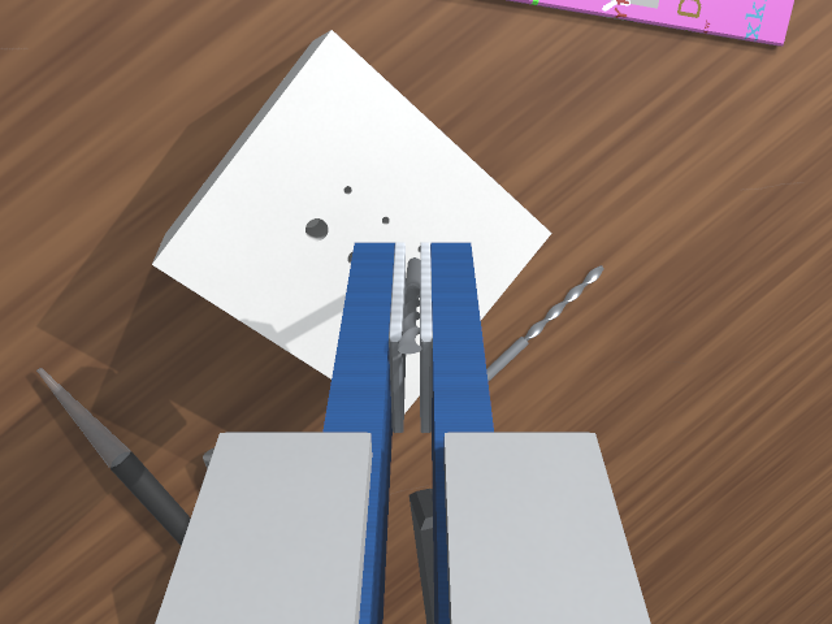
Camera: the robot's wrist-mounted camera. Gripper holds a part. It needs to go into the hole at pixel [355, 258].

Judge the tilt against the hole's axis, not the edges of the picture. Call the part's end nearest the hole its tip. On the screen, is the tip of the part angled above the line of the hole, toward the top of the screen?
No

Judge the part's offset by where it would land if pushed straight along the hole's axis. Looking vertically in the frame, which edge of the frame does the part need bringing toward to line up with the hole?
The top edge

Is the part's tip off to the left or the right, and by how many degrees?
The right, 16°

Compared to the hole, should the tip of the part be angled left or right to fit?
Left.

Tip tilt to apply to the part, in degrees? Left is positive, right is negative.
+16°

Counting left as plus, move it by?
13 mm

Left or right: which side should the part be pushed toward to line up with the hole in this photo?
left
